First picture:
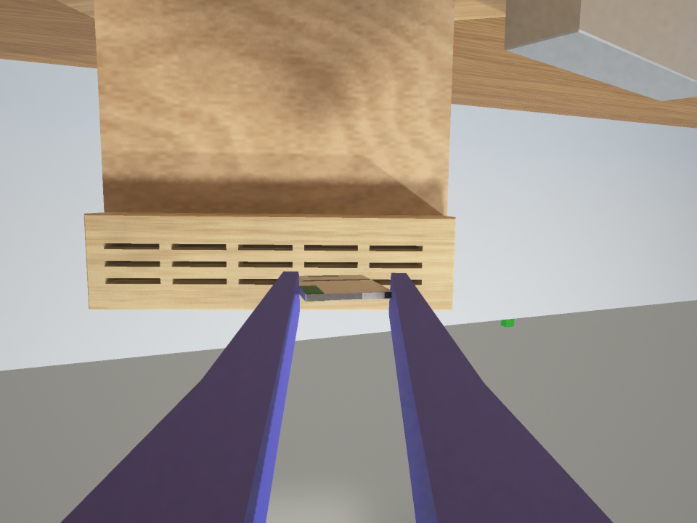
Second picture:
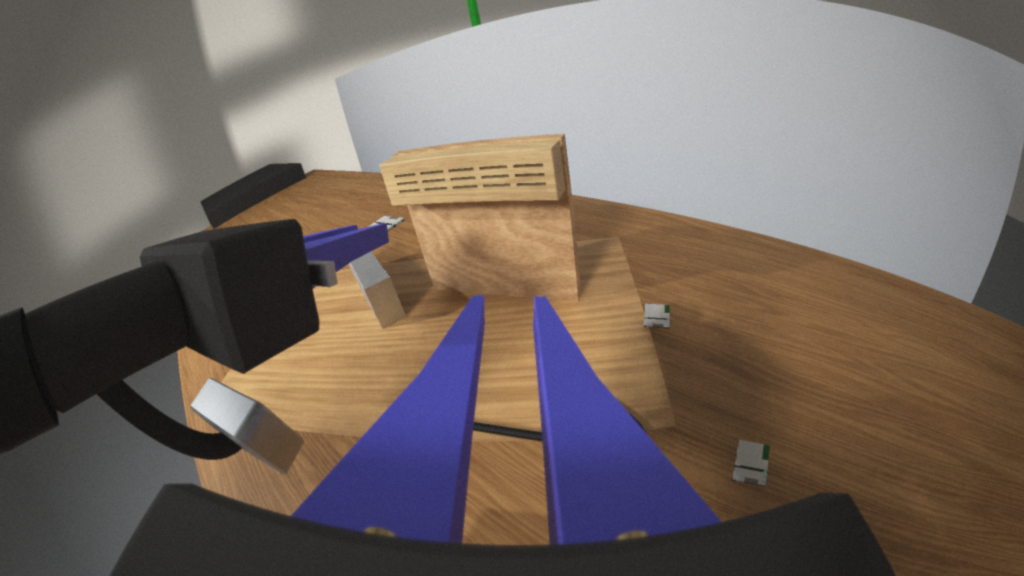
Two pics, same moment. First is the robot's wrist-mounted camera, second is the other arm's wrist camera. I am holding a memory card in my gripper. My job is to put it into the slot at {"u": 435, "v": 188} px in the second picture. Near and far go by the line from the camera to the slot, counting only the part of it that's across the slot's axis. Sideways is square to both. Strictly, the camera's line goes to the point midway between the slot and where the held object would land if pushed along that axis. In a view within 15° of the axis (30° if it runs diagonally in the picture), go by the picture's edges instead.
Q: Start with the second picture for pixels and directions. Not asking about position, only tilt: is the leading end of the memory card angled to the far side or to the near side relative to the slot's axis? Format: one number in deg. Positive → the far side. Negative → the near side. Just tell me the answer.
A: -10
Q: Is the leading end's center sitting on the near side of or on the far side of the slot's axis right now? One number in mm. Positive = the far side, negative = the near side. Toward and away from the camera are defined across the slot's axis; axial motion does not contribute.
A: -3.5
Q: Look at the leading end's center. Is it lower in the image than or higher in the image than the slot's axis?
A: higher
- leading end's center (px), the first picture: (326, 278)
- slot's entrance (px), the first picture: (331, 247)
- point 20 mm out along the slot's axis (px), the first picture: (331, 252)
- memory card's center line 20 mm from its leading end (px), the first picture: (340, 288)
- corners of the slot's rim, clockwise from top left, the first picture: (304, 244), (358, 245), (357, 251), (304, 250)
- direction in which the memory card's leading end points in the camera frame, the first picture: [-0.24, -0.12, 0.96]
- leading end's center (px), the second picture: (394, 218)
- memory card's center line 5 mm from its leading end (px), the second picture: (389, 221)
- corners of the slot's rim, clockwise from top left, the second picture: (424, 188), (447, 186), (447, 189), (424, 191)
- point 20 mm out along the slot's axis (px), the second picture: (424, 198)
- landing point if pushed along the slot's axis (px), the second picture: (436, 184)
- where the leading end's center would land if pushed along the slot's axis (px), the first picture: (326, 256)
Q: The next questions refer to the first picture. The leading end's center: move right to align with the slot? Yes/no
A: yes
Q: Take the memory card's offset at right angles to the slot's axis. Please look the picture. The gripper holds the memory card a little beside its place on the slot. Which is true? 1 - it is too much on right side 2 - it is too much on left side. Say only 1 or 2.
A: 2
